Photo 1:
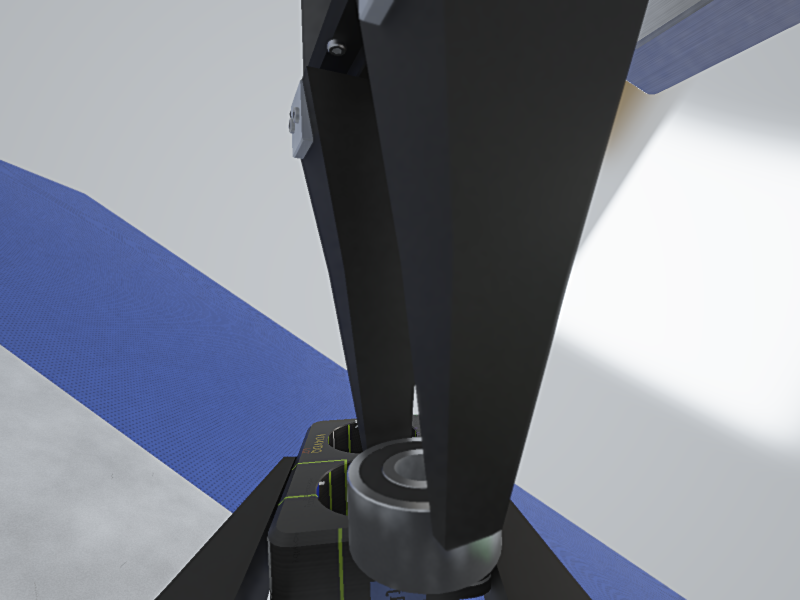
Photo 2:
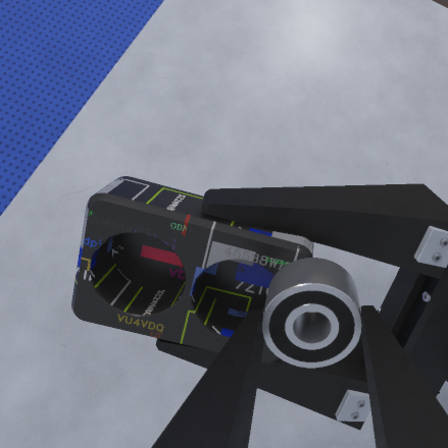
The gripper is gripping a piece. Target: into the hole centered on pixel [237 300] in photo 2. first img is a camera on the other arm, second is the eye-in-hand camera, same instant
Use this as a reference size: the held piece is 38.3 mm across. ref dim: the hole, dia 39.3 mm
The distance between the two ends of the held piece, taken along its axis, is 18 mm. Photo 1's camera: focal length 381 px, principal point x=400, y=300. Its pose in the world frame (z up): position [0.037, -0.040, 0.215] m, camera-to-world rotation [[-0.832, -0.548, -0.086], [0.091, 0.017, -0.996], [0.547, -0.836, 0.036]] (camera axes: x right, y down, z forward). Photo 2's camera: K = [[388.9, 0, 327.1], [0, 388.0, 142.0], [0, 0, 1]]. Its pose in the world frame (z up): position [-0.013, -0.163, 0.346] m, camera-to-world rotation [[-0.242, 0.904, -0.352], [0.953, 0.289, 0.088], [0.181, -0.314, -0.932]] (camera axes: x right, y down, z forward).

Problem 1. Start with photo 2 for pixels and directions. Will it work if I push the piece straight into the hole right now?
Not yet. Shift the piece 31 mm left and 8 mm away from the camera. Then guide it straight in.
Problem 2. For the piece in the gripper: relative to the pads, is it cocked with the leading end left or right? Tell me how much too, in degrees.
0°
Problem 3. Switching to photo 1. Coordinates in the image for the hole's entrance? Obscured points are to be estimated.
x=376, y=481
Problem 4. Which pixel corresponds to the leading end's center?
x=424, y=534
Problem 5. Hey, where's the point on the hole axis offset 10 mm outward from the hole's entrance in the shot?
x=375, y=451
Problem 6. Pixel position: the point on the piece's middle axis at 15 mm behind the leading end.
x=423, y=476
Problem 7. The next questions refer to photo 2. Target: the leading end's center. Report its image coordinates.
x=312, y=297
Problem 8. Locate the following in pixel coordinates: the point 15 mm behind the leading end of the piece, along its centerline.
x=312, y=322
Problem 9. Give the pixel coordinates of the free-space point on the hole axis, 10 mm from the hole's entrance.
x=232, y=317
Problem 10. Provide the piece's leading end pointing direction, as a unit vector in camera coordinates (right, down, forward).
[-0.02, -0.26, 0.97]
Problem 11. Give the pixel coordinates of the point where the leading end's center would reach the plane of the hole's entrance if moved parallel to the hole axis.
x=312, y=297
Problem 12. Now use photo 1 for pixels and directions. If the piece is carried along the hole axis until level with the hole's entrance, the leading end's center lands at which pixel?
x=424, y=535
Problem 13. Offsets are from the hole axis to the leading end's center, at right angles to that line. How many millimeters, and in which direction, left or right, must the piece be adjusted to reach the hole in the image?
13 mm, left
